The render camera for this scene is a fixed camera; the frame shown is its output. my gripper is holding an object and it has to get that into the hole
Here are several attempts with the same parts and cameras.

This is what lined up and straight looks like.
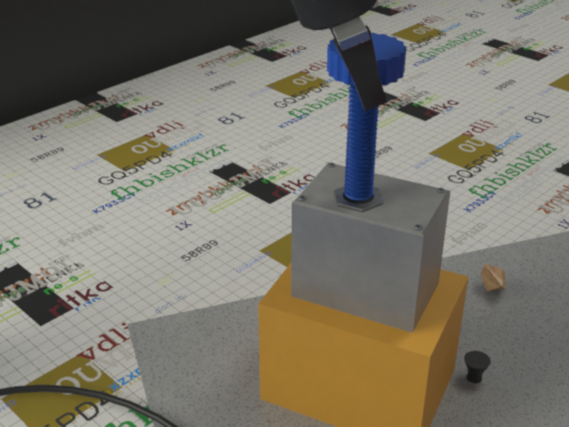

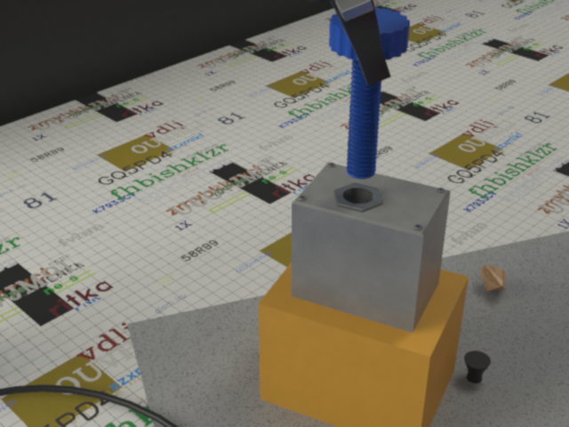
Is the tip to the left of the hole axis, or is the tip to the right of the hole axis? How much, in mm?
right, 0.8 mm

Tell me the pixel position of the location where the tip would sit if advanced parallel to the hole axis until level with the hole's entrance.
(359, 194)

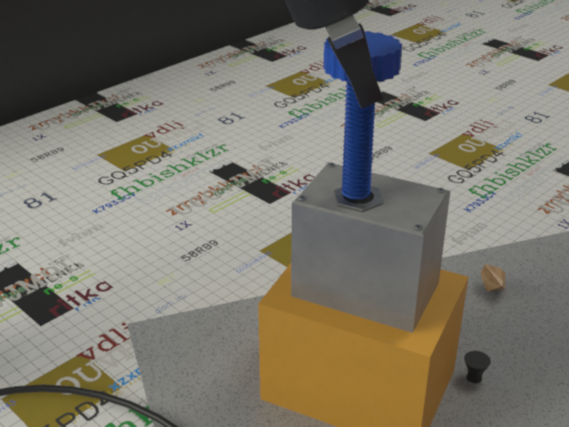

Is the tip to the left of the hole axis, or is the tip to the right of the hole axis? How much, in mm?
left, 1.7 mm

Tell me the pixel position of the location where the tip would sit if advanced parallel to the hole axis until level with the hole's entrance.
(355, 194)

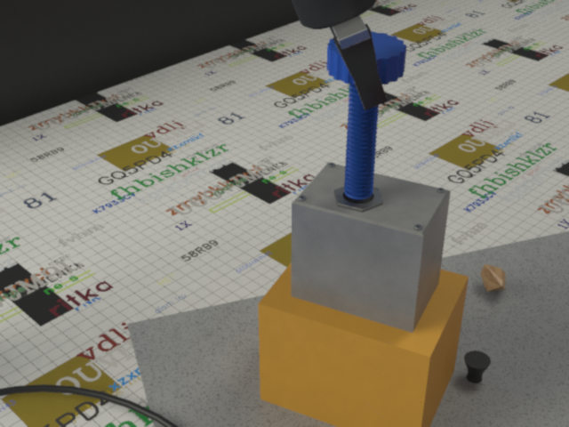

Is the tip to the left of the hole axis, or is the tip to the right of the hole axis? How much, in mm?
left, 0.1 mm

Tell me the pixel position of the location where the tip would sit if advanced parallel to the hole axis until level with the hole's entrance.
(358, 195)

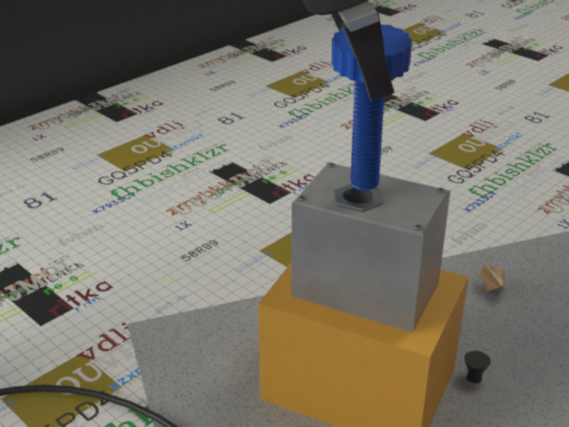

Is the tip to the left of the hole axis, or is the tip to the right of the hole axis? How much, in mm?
right, 3.8 mm

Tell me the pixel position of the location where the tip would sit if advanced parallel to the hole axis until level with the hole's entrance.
(364, 193)

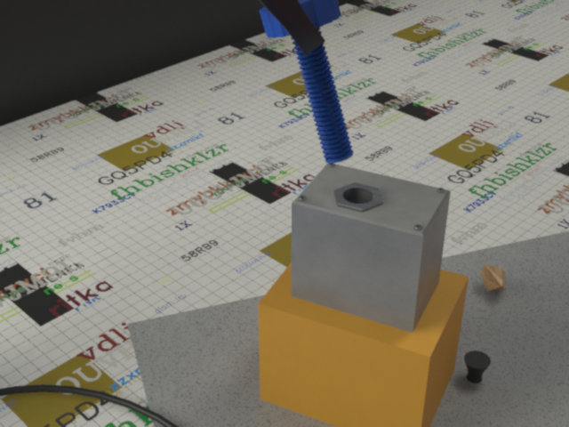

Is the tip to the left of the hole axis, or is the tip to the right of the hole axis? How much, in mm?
left, 13.9 mm

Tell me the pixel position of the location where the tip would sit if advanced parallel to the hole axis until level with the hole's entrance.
(337, 196)

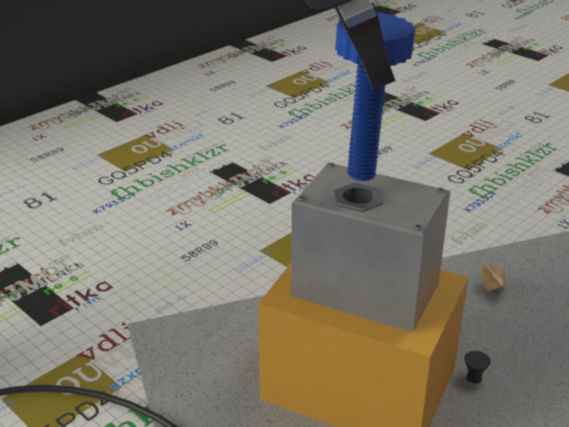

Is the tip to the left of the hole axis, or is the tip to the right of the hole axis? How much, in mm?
right, 1.2 mm

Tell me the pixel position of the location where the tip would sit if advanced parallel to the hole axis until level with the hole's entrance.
(360, 189)

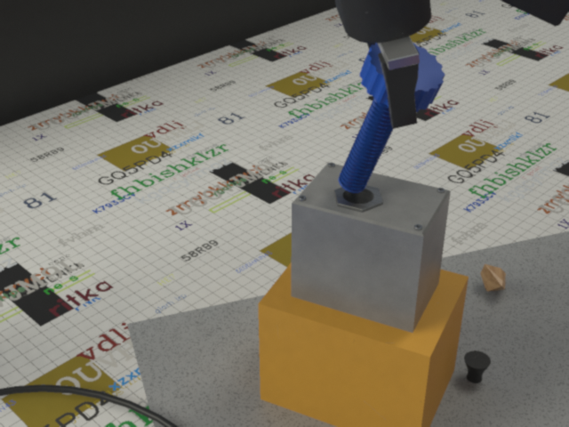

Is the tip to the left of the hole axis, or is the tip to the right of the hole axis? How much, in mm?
left, 5.1 mm

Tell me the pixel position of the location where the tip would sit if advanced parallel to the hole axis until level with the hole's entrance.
(351, 189)
